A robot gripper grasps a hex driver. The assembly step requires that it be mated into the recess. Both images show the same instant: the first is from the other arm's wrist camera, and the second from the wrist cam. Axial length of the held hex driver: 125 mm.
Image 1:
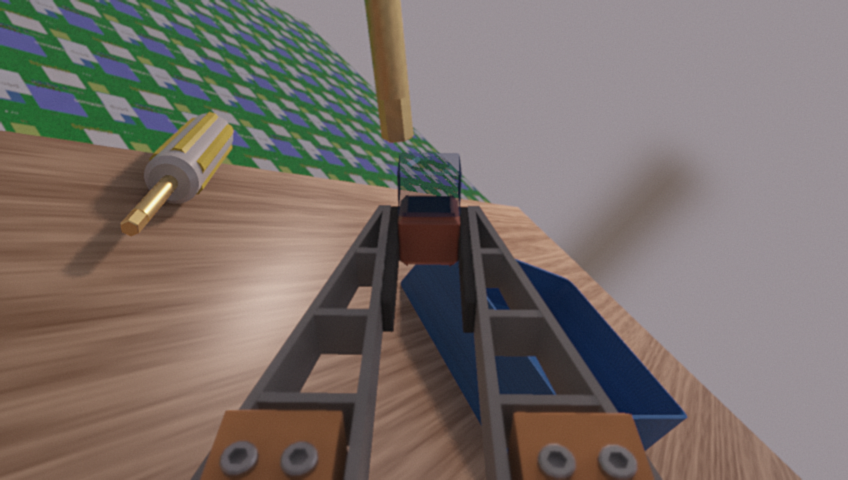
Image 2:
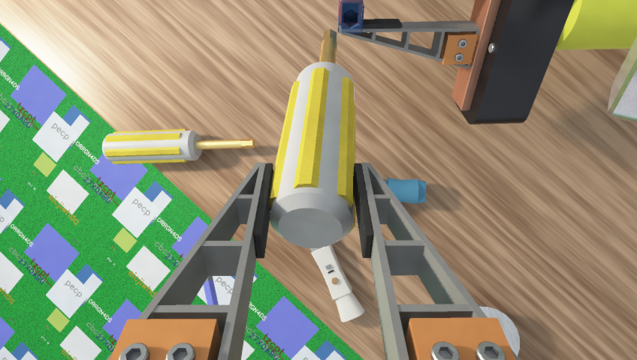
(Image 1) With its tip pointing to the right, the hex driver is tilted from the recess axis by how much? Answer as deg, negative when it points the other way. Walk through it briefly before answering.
Tip at (397, 138)
20 mm back along its center line: (387, 49)
If it were straight, that would be at (395, 49)
The difference has a component of 7.8 px to the left
At about 4.65 px/mm, that's 7.8 / 4.65 = 1.7 mm
Its back end leans asin(1.7 / 20) = 5° that way, so its tip points to the right
=> +5
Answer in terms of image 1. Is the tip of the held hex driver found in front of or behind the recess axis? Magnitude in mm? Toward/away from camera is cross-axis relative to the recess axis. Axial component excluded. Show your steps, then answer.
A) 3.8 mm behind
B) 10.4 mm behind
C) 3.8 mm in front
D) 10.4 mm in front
Image 1: tip at (397, 138), recess at (429, 163)
Image 2: tip at (330, 35), recess at (350, 19)
Let g be the gap along the axis, d the offset away from image 1's camera, and s the offset to the right in image 1
s ≈ -7.1 mm
In image 1 it looks 5.7 mm out along the axis: 0.92 g + 0.39 d + 0.01 s = 5.7
In image 2 it looks -11.2 mm across the axis (right is positive): -0.99 d + 0.13 s = -11.2
Solving: g = 1.9 mm, d = 10.4 mm
=> B
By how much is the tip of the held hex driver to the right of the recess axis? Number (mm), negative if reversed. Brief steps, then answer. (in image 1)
Tip at (397, 138), recess at (429, 163)
Gap along the axis ≈ 1.9 mm
Pushed straight in, it lands at (398, 146)
Its miss has a component of 31.3 px to the left
Scale that way ≈ 4.38 px/mm
Offset = 31.3 / 4.38 = 7.1 mm
=> -7.1
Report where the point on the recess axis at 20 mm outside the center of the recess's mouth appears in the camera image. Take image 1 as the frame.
(430, 70)
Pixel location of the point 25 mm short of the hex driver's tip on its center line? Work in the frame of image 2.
(327, 59)
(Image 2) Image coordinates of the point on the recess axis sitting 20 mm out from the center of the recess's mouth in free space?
(352, 33)
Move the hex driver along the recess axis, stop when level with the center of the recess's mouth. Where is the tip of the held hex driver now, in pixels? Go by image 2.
(330, 34)
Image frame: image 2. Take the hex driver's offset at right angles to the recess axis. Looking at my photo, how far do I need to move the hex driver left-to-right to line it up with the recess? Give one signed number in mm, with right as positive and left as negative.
+10.7 mm
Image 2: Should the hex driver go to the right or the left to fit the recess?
It should go to the right.
